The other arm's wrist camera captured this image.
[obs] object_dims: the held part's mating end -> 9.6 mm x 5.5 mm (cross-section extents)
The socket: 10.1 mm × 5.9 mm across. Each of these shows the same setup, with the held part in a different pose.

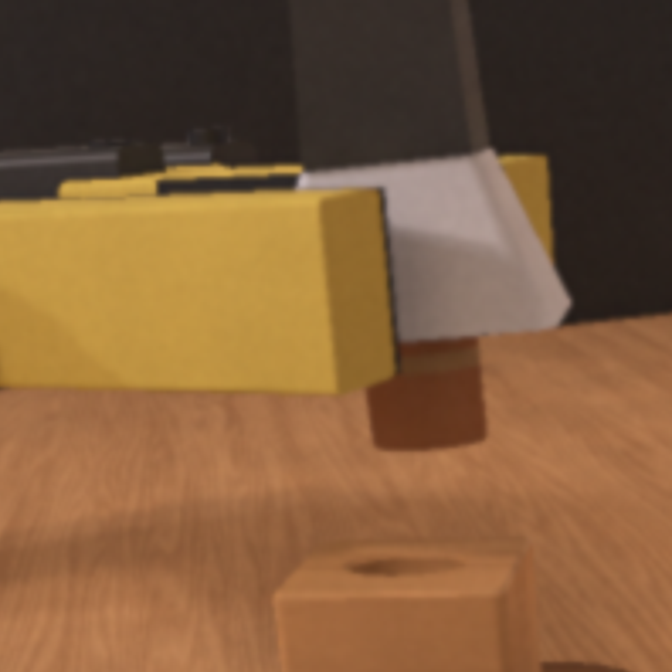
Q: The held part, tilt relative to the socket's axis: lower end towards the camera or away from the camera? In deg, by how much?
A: 0°
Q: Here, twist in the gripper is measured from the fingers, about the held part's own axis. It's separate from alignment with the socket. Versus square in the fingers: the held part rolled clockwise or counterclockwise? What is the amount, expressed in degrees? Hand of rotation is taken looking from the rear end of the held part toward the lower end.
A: Counterclockwise, 21°
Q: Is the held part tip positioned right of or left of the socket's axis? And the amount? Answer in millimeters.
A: Right, 2.9 mm
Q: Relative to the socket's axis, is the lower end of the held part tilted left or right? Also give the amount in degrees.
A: Right, 1°
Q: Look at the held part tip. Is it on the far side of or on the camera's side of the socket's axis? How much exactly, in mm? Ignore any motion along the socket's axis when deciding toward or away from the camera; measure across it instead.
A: Camera's side, 0.8 mm
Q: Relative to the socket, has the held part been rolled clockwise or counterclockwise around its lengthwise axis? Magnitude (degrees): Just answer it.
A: Counterclockwise, 2°

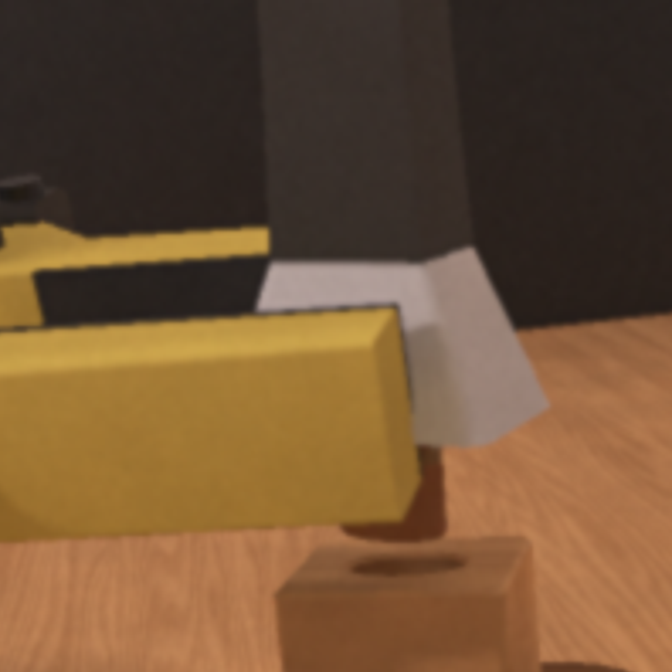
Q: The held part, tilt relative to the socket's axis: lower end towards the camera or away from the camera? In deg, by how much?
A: Away, 2°
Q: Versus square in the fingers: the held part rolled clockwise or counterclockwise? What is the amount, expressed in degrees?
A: Clockwise, 14°
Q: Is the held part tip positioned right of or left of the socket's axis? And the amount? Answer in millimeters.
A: Left, 0.8 mm
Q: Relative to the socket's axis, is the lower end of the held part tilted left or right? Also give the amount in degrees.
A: Left, 1°
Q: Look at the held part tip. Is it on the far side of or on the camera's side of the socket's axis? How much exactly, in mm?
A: Camera's side, 2.9 mm
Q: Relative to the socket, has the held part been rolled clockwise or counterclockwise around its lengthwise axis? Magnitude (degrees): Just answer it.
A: Clockwise, 14°

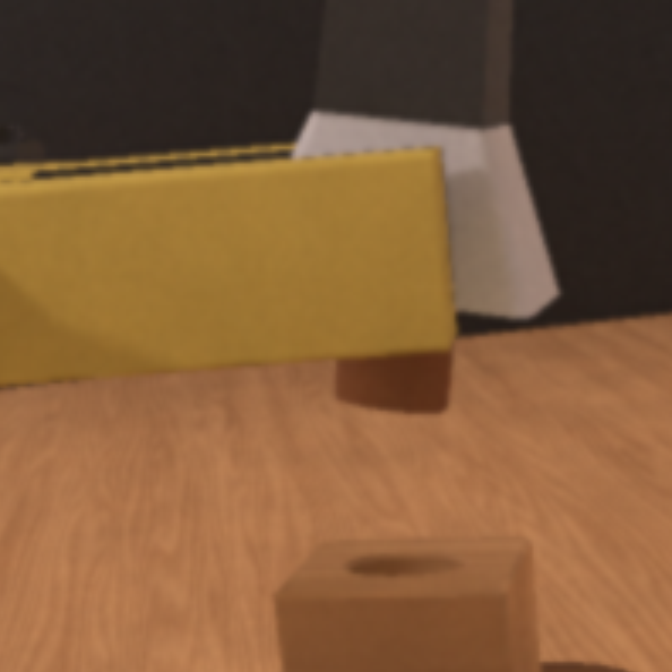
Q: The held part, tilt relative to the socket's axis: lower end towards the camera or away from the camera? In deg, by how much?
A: Away, 3°
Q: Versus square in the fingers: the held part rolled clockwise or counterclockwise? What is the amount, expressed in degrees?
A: Clockwise, 9°
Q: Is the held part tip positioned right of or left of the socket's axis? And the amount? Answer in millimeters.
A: 0.0 mm
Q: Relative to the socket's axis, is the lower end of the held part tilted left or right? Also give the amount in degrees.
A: Left, 10°
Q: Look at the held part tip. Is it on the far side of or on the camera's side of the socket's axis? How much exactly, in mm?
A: Far side, 0.1 mm
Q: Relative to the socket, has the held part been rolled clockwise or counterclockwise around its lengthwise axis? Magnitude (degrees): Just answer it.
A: Clockwise, 2°

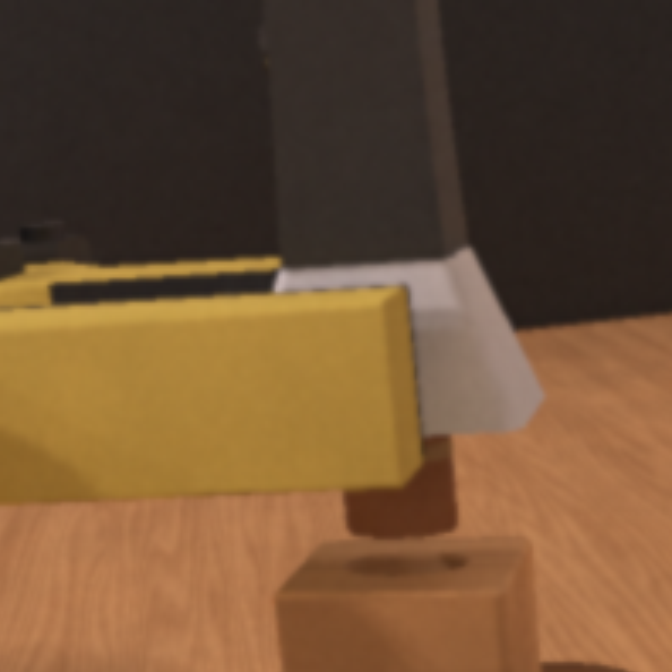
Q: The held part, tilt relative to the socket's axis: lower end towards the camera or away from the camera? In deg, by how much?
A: 0°
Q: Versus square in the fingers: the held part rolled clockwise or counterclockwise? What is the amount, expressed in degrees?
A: 0°
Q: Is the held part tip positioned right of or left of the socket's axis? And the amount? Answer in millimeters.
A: 0.0 mm
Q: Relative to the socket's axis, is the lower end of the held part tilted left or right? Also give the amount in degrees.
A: 0°
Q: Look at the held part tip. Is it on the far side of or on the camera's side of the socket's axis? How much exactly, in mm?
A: 0.0 mm
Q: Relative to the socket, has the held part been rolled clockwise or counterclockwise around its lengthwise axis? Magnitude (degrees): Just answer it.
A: 0°

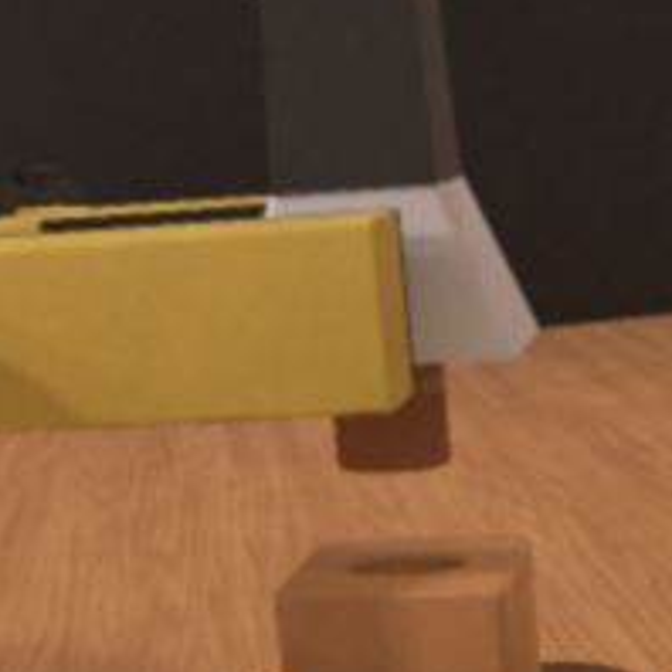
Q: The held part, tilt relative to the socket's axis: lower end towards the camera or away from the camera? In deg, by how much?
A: 0°
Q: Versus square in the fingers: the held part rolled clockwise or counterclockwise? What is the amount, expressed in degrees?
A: Counterclockwise, 1°
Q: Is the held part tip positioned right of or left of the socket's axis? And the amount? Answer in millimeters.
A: Left, 0.1 mm
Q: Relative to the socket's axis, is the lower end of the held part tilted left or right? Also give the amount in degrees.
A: 0°
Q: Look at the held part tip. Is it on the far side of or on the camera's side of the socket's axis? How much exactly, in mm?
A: 0.0 mm
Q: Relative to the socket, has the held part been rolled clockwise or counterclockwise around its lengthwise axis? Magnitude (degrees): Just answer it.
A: 0°

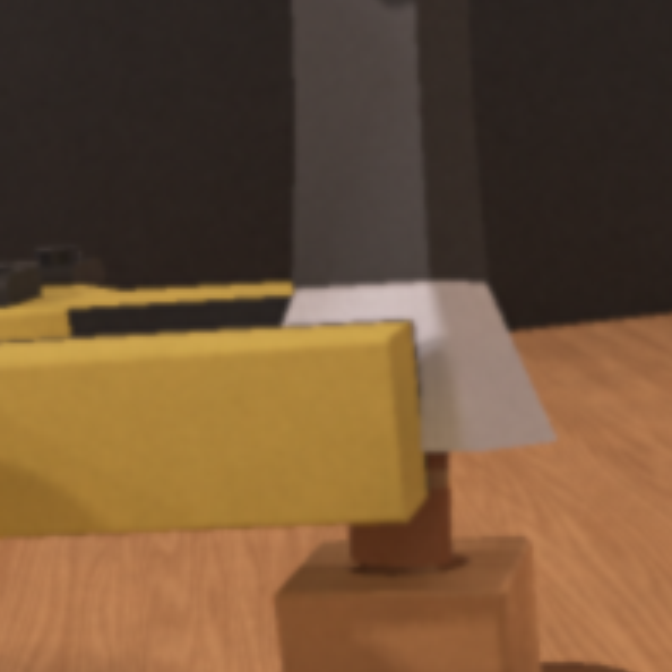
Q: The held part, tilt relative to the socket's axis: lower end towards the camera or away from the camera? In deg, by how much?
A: Towards, 10°
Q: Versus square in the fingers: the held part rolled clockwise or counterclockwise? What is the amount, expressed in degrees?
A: Clockwise, 20°
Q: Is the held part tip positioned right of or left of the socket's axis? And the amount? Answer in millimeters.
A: Left, 0.4 mm
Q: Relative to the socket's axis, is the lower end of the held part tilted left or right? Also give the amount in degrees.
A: Left, 3°
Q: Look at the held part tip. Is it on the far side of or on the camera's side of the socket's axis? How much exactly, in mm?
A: Camera's side, 1.4 mm
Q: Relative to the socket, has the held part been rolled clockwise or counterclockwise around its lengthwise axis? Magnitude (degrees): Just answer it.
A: Clockwise, 20°

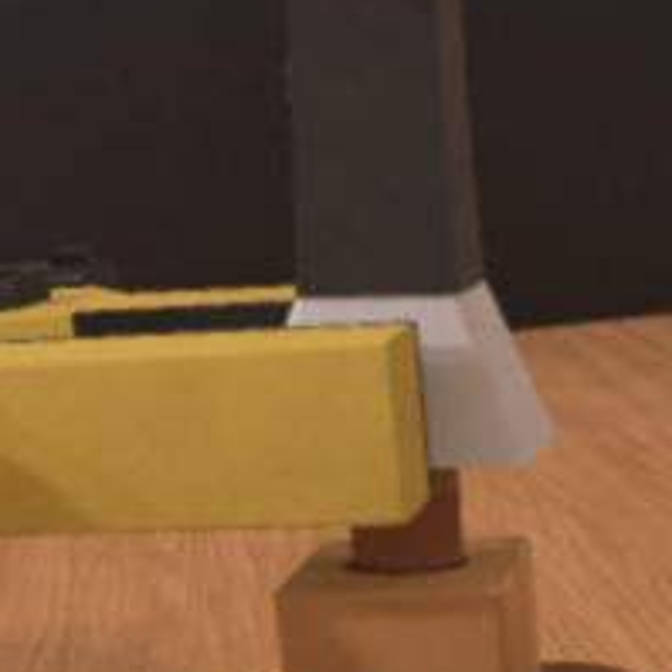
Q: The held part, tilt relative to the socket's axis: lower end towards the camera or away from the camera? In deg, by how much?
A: Towards, 1°
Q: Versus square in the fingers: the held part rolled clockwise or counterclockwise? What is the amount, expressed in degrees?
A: 0°
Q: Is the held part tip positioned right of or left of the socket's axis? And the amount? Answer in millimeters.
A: Right, 0.2 mm
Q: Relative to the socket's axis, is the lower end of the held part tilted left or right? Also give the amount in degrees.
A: Left, 2°
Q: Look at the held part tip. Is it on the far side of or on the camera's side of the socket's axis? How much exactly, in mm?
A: 0.0 mm
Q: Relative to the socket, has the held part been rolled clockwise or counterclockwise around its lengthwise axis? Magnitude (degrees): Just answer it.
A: Clockwise, 2°
